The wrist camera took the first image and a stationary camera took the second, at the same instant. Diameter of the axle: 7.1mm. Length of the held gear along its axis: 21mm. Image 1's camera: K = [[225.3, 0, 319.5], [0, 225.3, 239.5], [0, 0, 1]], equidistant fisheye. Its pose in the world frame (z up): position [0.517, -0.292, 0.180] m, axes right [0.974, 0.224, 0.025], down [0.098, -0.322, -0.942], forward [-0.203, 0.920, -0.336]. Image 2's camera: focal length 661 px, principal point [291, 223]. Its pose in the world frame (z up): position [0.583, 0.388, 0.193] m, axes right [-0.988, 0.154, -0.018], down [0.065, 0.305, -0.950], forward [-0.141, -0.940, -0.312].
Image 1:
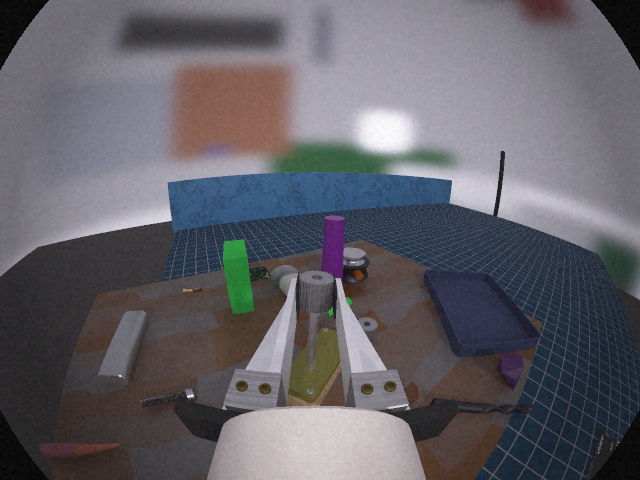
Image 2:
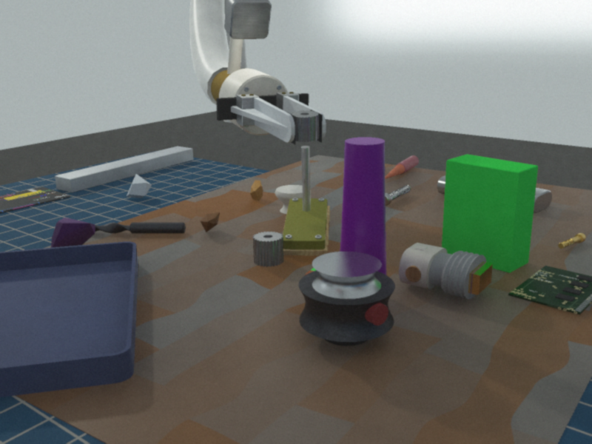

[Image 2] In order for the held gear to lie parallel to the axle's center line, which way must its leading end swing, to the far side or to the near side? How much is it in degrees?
0°

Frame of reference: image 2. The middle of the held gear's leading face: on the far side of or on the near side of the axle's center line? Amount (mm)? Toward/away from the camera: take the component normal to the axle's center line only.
Far side, 0.1 mm
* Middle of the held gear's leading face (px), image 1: [315, 304]
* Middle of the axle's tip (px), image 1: [314, 313]
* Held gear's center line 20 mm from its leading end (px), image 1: [317, 278]
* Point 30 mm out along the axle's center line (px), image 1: [317, 276]
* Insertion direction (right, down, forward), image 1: [-0.07, 0.97, 0.25]
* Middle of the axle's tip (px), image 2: [305, 146]
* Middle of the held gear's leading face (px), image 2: [305, 138]
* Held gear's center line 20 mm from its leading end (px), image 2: [304, 115]
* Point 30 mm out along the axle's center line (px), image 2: [304, 112]
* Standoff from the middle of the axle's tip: 8.0 mm
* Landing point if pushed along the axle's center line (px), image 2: [305, 146]
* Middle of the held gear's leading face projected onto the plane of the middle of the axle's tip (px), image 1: [314, 314]
